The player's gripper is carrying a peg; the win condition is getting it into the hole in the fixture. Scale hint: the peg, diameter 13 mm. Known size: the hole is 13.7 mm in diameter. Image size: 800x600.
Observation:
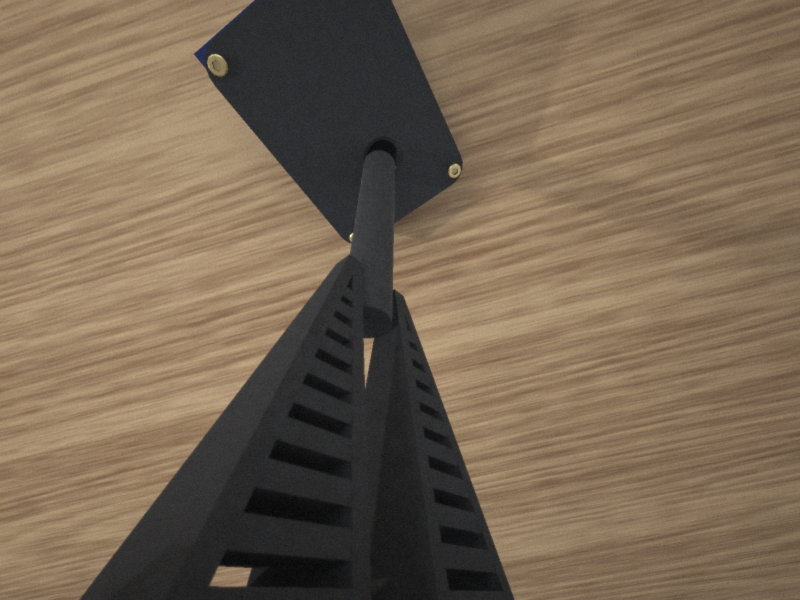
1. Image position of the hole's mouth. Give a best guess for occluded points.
(383, 158)

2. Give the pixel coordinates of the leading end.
(379, 166)

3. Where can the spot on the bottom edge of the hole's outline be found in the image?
(384, 175)

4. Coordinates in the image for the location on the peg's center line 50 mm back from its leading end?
(372, 241)

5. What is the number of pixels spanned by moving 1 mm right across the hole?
2.4

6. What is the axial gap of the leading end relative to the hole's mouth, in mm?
3.3 mm

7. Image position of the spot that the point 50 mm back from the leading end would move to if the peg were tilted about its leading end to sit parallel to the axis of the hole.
(407, 212)

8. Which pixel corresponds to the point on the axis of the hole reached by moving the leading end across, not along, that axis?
(384, 160)

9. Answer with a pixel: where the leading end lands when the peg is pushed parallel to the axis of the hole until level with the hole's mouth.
(378, 163)

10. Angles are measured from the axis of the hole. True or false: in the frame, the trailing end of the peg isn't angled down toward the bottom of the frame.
False

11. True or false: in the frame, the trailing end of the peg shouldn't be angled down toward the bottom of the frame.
True

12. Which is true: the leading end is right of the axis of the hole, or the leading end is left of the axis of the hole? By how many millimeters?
left, 2.3 mm

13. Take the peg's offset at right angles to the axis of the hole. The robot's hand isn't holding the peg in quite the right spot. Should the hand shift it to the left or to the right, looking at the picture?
It should shift it to the right.

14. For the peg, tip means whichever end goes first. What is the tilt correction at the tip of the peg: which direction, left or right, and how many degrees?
Left, 12°

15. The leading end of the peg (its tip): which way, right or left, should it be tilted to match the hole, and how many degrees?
Left, 12°

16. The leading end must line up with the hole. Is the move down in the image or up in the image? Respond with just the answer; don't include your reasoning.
up

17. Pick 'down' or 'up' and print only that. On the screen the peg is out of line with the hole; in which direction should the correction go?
up
